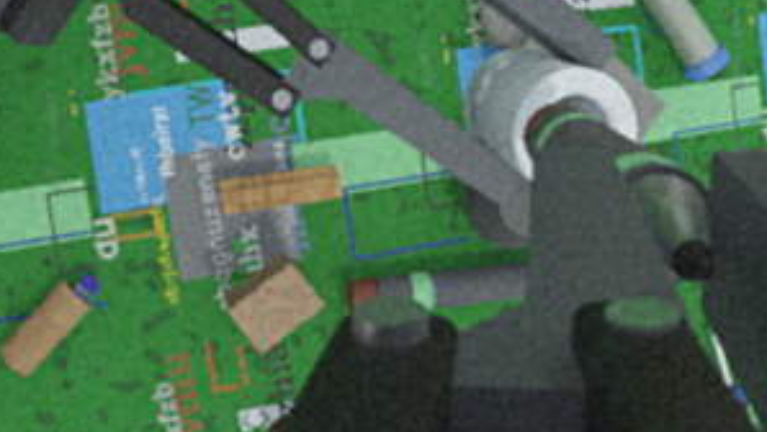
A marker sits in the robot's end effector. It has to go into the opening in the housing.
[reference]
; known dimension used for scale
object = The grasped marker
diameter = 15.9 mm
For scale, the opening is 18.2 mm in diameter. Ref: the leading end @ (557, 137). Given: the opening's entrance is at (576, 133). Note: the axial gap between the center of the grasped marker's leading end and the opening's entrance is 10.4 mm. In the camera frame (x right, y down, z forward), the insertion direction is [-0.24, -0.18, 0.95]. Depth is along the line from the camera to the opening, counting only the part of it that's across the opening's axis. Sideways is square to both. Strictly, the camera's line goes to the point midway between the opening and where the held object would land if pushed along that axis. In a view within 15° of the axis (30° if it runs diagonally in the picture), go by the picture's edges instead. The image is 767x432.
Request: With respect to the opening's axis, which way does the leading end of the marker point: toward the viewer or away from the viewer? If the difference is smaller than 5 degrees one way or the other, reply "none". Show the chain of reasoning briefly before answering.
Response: If it were straight, the marker would be seen about 20° from end-on
It's seen about 10° from end-on
Its rear end leans 20 - 10 = 10° toward the viewer, so its leading end points away from the viewer
Final answer: away
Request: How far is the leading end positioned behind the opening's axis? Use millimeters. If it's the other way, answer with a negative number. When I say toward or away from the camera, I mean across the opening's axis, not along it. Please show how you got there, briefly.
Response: Leading end at (557, 137), opening at (576, 133)
Gap along the axis ≈ 10.4 mm
Pushed straight in, it lands at (544, 130)
Its miss has a component of 30.1 px toward the viewer
Scale that way ≈ 4.0 px/mm
Offset = 30.1 / 4.0 = 7.5 mm
Final answer: -7.5
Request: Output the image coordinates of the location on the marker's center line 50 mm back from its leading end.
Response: (596, 172)
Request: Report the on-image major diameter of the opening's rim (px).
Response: 77 px
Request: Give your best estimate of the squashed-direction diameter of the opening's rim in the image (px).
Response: 71 px
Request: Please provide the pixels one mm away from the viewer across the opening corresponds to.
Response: 4.0
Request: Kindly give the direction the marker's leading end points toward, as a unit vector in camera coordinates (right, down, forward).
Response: [-0.06, -0.14, 0.99]
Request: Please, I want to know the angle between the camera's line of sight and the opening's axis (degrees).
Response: 21 degrees
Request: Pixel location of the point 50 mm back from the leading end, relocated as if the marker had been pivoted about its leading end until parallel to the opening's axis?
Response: (646, 183)
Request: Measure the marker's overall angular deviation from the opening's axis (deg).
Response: 11 degrees
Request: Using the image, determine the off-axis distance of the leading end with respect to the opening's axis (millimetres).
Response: 8.0 mm
